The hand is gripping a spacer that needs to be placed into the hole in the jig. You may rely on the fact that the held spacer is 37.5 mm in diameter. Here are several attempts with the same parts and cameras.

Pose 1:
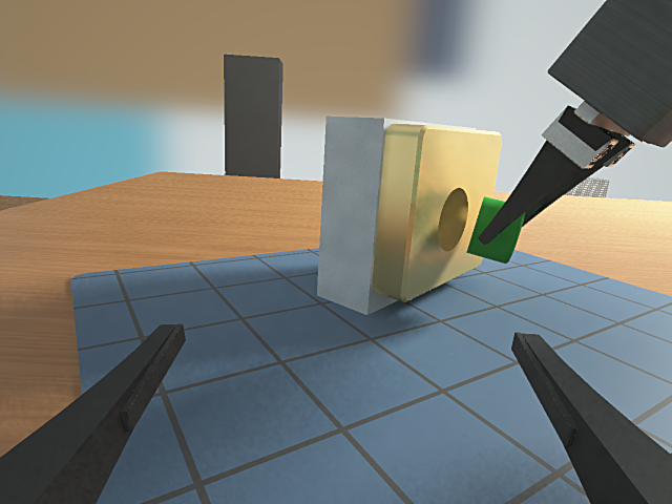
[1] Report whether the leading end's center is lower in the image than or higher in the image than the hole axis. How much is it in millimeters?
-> Lower, 0.4 mm
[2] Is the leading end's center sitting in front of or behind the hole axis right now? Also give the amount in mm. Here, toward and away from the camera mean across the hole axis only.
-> Behind, 9.2 mm
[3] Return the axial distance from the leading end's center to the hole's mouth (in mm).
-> 10.7 mm

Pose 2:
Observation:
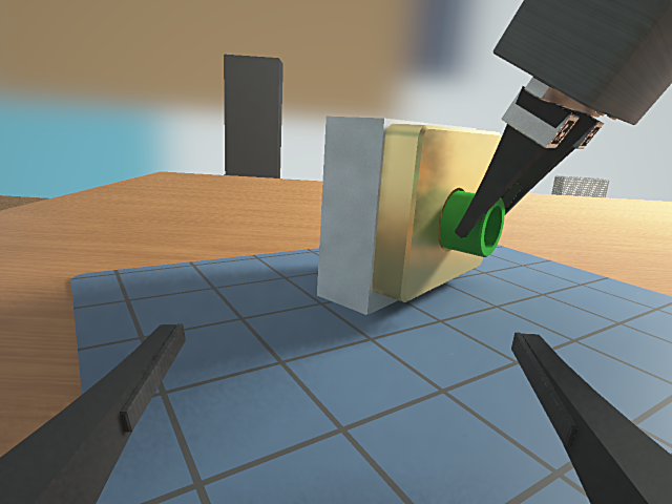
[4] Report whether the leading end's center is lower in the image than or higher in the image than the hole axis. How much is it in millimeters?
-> 0.0 mm
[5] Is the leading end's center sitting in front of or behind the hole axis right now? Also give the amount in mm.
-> 0.0 mm
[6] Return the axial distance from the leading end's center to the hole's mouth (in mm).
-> 0.2 mm

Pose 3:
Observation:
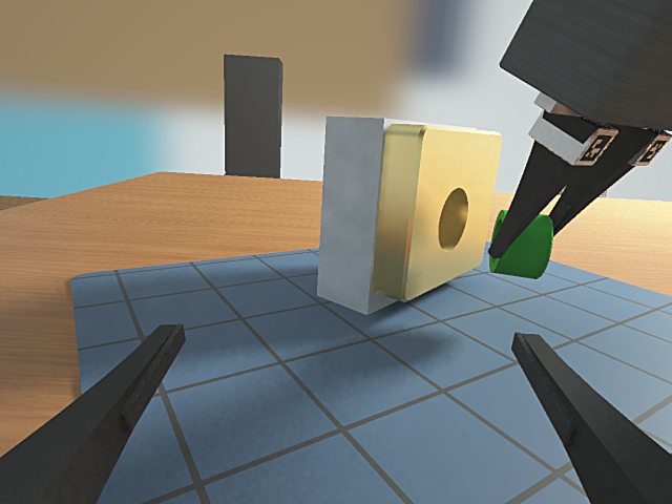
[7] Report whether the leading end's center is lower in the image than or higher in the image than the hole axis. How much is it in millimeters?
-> Lower, 7.5 mm
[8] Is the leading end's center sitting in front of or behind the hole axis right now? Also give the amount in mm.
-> In front, 5.0 mm
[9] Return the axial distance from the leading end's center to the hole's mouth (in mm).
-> 31.0 mm

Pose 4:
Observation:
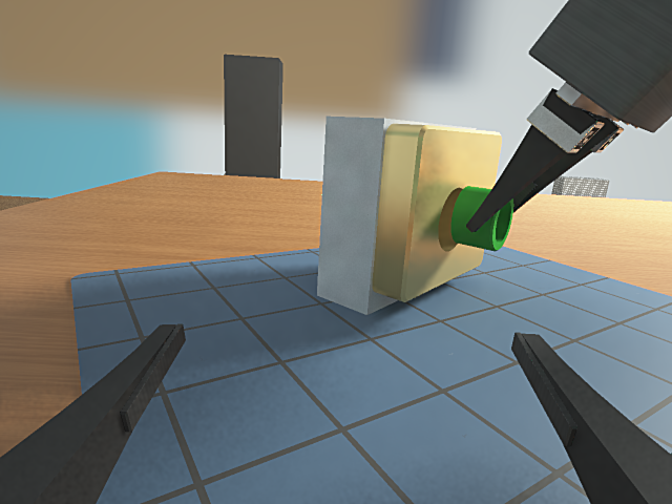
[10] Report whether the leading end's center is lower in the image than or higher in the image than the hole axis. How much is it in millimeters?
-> Higher, 4.3 mm
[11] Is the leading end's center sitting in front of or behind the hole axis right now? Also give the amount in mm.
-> Behind, 6.4 mm
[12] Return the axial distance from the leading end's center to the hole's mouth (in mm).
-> 2.9 mm

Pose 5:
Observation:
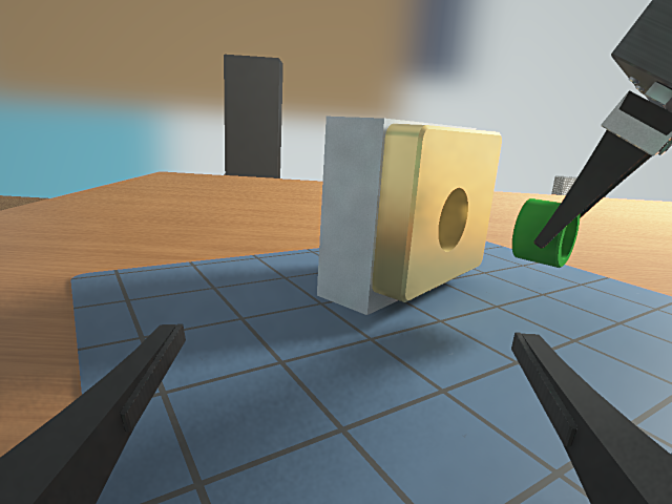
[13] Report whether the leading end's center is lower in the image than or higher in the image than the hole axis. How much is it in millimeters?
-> Higher, 3.0 mm
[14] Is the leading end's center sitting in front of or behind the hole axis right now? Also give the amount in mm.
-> Behind, 17.9 mm
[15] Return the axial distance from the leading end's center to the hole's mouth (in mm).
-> 38.3 mm

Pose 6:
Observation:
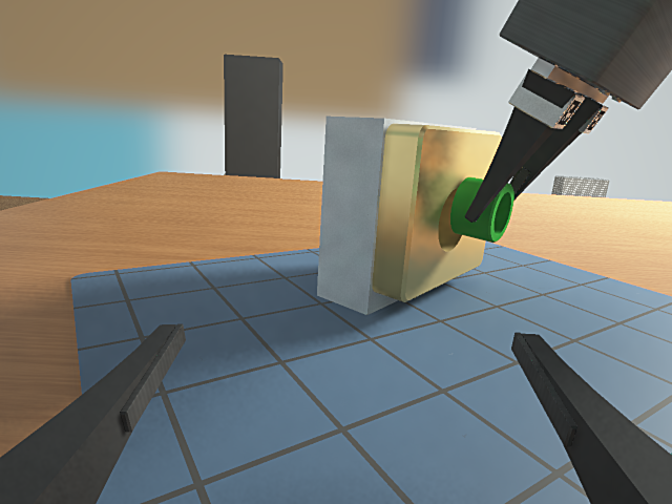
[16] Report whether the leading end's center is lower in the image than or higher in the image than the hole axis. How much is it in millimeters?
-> Higher, 10.1 mm
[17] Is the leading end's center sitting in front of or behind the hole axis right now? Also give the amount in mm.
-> Behind, 8.4 mm
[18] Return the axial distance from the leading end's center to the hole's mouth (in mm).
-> 0.9 mm

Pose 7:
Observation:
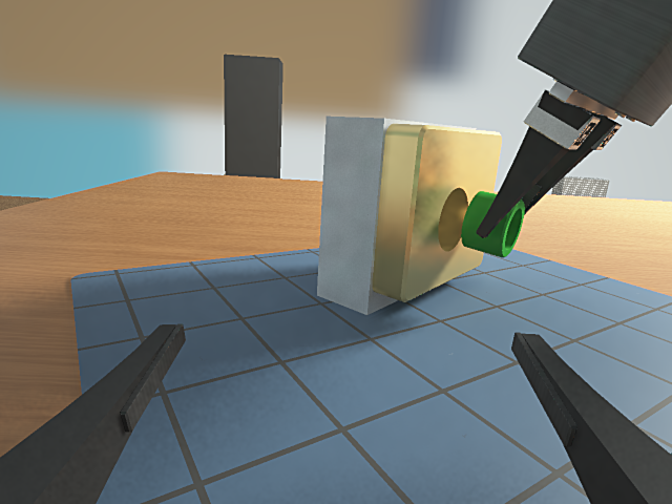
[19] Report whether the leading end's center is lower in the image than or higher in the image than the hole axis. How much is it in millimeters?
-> Higher, 2.8 mm
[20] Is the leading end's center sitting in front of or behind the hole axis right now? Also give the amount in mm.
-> Behind, 12.3 mm
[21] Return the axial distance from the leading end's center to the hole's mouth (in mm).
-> 8.0 mm

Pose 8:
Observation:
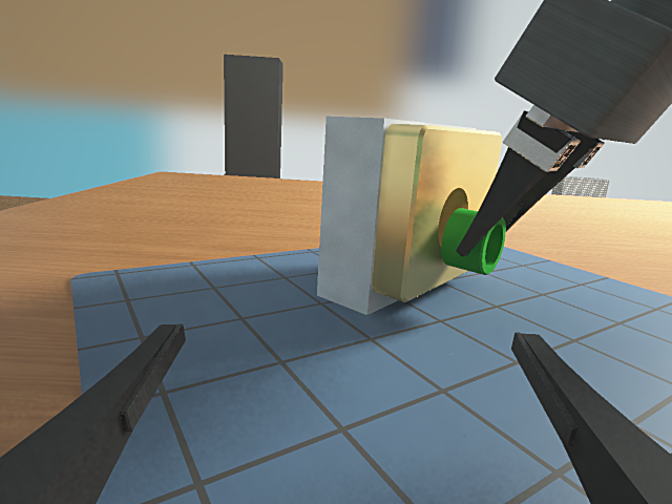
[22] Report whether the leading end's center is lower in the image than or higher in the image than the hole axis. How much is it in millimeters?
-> Lower, 10.5 mm
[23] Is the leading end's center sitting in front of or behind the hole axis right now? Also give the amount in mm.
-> Behind, 1.8 mm
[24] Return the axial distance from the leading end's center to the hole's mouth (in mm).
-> 2.8 mm
